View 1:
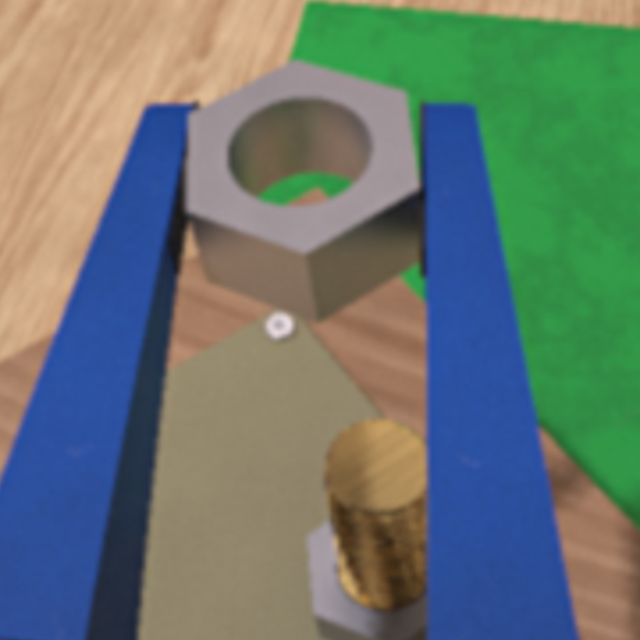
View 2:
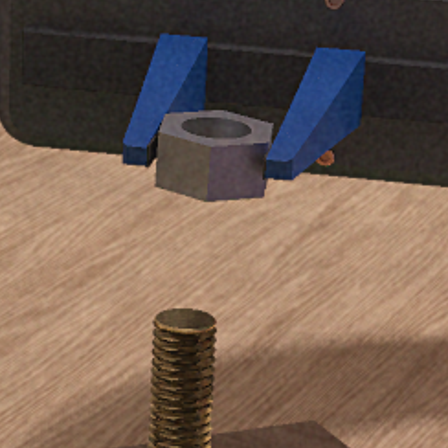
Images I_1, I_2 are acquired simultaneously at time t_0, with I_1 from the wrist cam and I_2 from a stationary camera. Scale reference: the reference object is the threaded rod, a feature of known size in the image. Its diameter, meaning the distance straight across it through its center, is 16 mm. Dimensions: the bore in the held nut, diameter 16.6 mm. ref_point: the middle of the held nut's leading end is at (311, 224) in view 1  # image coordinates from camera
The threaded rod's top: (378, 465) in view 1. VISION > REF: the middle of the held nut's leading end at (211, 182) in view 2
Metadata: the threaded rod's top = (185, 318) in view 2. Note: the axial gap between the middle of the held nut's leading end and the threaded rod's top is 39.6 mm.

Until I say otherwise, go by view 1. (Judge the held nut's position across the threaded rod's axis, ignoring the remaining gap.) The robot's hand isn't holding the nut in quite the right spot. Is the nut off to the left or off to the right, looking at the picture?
It's off to the left.
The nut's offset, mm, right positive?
-5.8 mm
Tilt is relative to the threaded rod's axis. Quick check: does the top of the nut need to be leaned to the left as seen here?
No.
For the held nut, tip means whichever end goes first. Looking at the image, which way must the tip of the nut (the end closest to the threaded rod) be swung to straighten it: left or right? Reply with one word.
left
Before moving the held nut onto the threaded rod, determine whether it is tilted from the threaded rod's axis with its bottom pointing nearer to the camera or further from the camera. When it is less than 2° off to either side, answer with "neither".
neither
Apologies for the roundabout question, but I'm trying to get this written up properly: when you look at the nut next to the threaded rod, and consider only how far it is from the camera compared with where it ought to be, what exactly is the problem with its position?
It's too far from the camera
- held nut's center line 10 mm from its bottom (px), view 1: (302, 170)
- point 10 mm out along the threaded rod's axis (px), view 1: (376, 432)
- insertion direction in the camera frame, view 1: [0.00, 0.72, 0.70]
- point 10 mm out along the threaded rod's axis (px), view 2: (187, 280)
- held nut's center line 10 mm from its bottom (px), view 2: (215, 142)
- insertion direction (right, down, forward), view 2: [-0.02, 0.95, 0.32]
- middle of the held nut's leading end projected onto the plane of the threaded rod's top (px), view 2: (204, 339)
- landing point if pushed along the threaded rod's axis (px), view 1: (330, 386)
